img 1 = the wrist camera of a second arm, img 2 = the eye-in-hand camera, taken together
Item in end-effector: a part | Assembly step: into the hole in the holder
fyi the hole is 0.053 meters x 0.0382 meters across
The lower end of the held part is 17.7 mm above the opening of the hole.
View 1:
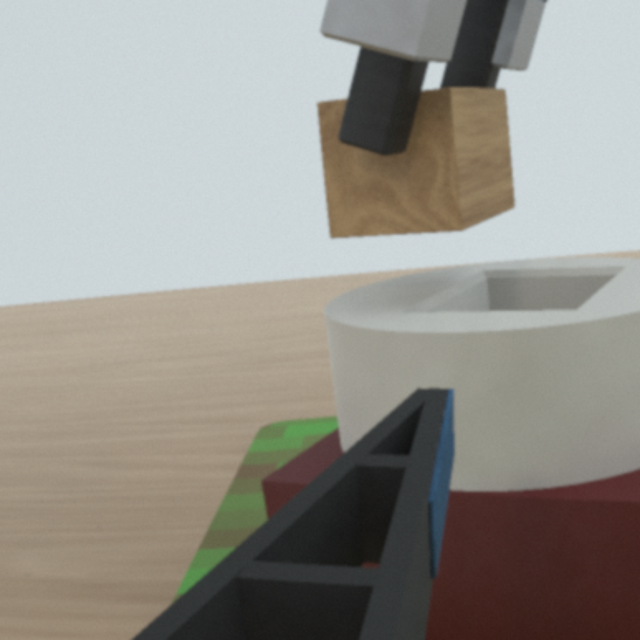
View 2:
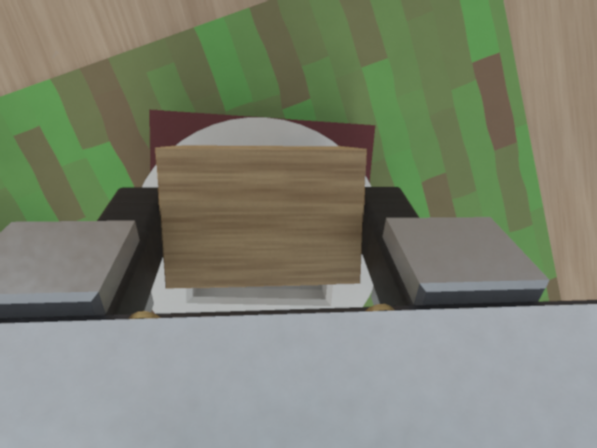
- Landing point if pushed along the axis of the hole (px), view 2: (263, 191)
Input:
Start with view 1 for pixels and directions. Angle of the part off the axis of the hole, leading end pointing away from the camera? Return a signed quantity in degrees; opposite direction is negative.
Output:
0
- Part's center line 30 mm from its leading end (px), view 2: (264, 217)
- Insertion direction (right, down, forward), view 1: [0.08, 0.98, 0.19]
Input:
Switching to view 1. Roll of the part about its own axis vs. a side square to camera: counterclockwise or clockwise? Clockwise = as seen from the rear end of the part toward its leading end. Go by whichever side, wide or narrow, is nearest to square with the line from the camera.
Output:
Clockwise
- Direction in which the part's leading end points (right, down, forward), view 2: [-0.09, -0.22, 0.97]
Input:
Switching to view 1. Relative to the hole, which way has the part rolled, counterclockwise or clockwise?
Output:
Counterclockwise
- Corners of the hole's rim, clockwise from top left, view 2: (191, 200), (334, 207), (326, 301), (191, 298)
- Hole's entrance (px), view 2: (262, 253)
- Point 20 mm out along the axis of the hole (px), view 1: (516, 208)
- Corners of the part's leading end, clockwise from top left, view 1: (330, 239), (402, 215), (515, 208), (462, 231)
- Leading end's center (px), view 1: (428, 222)
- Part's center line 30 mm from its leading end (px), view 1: (418, 106)
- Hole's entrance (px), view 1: (523, 287)
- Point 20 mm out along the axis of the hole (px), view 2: (262, 271)
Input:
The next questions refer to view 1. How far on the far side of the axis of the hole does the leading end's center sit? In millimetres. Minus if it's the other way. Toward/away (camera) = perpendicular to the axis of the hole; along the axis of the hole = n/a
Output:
+8
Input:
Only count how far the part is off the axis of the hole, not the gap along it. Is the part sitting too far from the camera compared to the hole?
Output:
Yes
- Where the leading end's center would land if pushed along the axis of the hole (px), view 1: (435, 289)
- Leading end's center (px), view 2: (264, 198)
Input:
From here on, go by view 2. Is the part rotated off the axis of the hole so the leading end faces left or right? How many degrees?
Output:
0°
